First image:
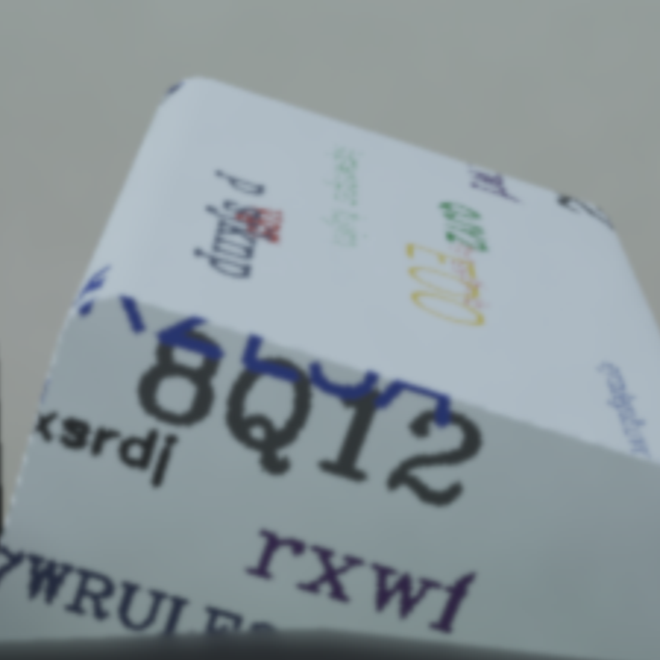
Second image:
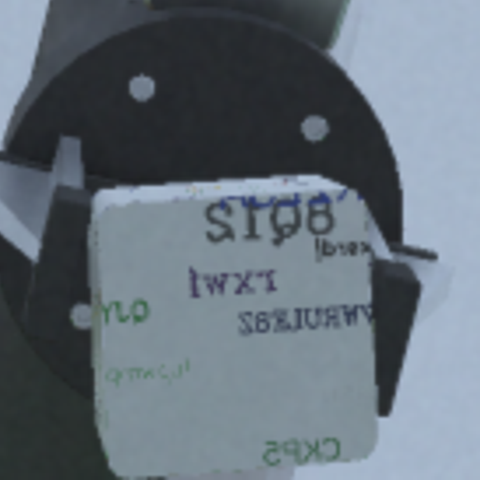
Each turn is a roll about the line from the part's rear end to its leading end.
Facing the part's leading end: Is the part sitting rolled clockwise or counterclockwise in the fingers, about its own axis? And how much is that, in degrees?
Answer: 17 degrees counterclockwise

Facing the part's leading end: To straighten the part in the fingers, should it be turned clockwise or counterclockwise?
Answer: Clockwise

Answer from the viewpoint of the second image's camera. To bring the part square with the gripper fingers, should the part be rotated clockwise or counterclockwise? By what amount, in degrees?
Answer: 17 degrees clockwise
